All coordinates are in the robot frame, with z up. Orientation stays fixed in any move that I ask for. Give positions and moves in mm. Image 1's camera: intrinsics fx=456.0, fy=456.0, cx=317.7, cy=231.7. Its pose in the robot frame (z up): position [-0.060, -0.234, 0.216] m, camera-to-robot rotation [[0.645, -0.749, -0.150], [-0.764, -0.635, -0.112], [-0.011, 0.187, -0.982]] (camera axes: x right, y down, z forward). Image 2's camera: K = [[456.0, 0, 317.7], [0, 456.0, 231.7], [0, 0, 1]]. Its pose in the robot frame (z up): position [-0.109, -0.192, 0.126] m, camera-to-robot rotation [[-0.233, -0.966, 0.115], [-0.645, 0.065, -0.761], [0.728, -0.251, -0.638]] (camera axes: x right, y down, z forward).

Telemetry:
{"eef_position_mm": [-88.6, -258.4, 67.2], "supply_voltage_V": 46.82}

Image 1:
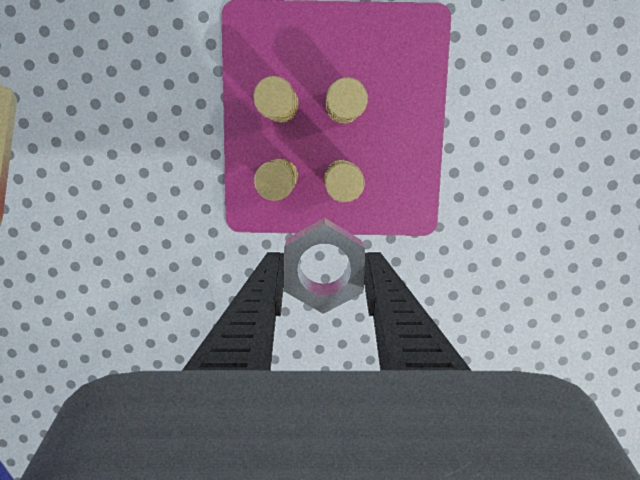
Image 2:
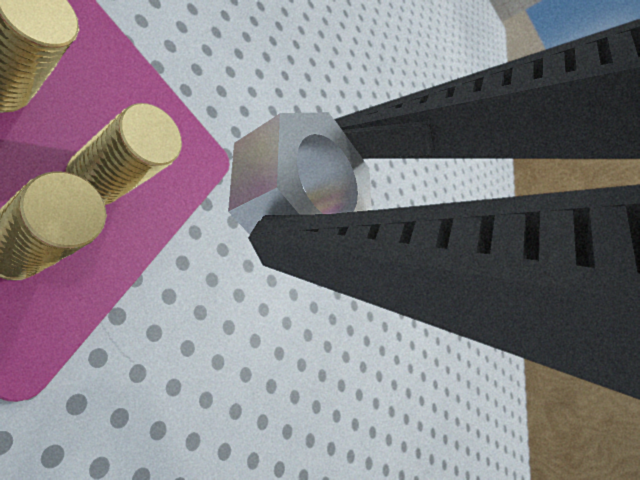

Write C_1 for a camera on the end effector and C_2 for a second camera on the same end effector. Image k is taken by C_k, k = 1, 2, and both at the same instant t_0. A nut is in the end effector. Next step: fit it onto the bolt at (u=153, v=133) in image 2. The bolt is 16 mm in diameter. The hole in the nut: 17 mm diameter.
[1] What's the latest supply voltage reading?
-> 46.82 V
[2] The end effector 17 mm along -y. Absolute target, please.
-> [-88.6, -275.4, 67.2]
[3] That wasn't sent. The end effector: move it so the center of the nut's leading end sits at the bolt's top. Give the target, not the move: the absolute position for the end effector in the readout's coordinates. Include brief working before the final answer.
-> Now at [-88.6, -258.4, 67.2]
Move by [24.2, 9.6, -26.1]
x: -88.6 + 24.2 = -64.4
y: -258.4 + 9.6 = -248.8
z: 67.2 - 26.1 = 41.1
So: [-64.4, -248.8, 41.1]
